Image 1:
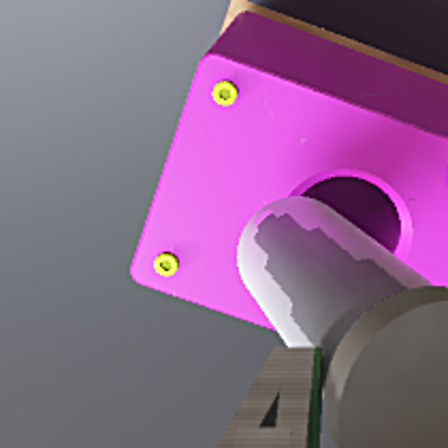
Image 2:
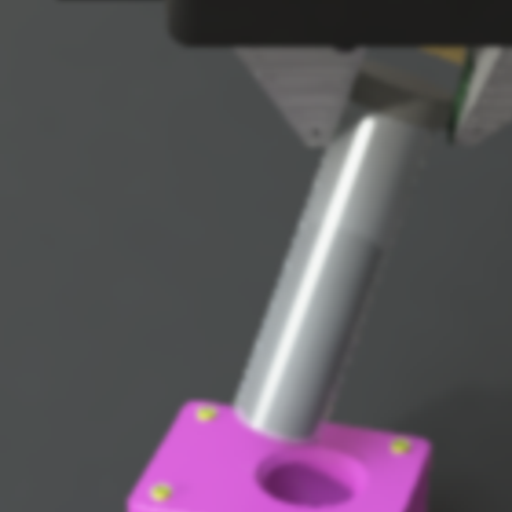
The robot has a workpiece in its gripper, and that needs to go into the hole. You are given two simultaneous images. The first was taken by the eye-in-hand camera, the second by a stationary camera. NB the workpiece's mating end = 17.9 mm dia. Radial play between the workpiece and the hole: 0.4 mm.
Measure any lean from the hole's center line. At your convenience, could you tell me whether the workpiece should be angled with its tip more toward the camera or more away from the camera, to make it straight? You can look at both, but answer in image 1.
Toward
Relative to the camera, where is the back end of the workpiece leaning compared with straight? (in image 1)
Toward the camera
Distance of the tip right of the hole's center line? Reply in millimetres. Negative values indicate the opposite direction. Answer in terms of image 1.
-7
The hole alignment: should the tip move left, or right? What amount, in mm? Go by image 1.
right, 7 mm
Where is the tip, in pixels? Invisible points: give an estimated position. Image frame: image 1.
(293,251)
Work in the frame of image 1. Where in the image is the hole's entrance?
(344,232)
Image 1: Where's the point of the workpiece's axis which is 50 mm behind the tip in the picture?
(381,342)
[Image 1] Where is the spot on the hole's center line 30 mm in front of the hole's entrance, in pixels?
(330,313)
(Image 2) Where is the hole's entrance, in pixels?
(311,476)
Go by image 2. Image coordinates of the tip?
(275,427)
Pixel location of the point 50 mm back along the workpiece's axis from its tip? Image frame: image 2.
(362,190)
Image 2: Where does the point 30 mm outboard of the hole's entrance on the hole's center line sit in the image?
(318,342)
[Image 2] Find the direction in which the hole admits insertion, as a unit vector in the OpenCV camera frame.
[-0.04, 0.89, 0.45]
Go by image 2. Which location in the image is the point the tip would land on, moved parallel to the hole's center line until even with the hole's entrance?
(273,474)
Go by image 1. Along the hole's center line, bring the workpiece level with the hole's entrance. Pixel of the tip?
(300,226)
